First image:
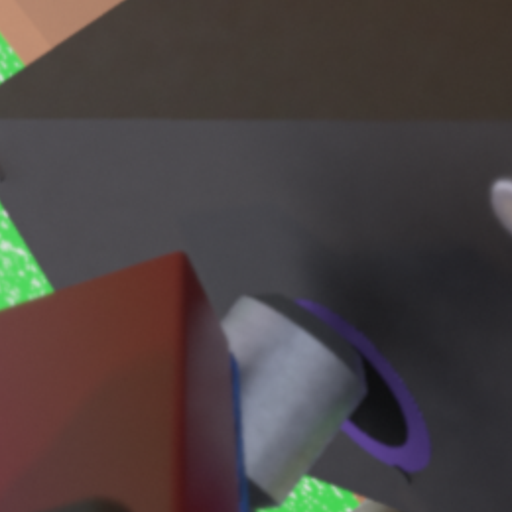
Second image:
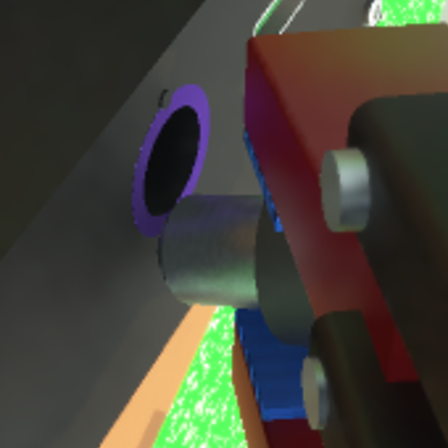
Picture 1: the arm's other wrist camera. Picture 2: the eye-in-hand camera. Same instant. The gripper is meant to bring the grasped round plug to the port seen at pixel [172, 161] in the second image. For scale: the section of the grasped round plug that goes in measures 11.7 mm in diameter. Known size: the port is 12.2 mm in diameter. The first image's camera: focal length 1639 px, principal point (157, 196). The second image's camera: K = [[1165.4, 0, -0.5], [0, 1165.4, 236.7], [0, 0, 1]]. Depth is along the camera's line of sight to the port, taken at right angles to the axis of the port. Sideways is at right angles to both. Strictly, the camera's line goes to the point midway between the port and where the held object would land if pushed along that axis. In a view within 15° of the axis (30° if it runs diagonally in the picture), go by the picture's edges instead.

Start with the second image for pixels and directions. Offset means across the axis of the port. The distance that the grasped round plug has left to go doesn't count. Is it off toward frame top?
No
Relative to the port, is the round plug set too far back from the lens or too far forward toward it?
Too far back from the lens, 4 mm.
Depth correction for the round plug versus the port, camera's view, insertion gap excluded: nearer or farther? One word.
nearer
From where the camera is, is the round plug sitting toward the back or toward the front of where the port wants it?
back
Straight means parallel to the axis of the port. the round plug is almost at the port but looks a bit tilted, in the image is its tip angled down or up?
its tip is angled down.
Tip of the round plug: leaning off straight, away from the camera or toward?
Away
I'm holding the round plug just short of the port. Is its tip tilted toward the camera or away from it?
Away from the camera.
